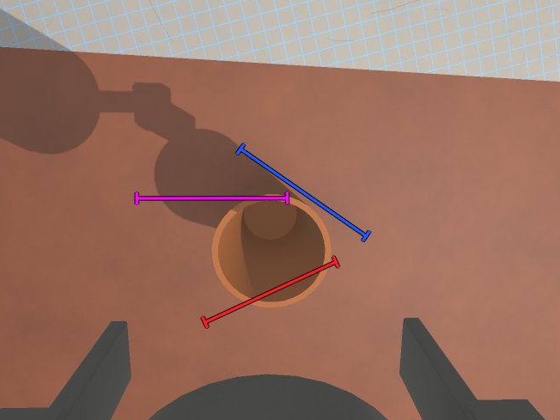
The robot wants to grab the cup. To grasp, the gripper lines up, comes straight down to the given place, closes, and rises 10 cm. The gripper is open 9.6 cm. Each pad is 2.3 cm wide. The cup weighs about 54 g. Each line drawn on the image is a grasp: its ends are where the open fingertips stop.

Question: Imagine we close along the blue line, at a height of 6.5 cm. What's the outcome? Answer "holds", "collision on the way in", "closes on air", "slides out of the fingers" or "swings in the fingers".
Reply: slides out of the fingers
